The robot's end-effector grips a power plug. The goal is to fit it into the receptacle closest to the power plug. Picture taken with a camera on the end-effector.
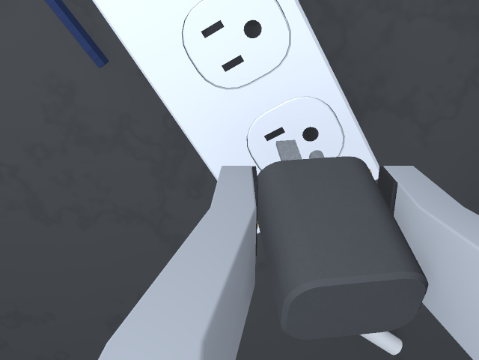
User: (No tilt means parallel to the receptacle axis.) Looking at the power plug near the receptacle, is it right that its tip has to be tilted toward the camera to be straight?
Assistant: No

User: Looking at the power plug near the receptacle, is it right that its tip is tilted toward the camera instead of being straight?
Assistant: Yes

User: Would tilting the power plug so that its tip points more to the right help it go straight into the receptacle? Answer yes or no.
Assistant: yes

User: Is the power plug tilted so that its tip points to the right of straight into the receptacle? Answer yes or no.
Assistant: no

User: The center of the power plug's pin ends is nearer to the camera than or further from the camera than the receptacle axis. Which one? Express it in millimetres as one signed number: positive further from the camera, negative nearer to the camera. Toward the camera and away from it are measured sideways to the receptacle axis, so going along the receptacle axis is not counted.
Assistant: 0

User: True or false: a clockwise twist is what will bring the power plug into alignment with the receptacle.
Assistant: False
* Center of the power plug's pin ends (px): (298,156)
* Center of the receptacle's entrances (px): (295,141)
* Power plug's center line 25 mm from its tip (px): (317,206)
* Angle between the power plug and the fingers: 21°
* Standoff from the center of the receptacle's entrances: 11 mm
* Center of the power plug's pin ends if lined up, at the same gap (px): (298,155)
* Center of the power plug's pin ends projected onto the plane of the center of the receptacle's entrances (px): (295,141)
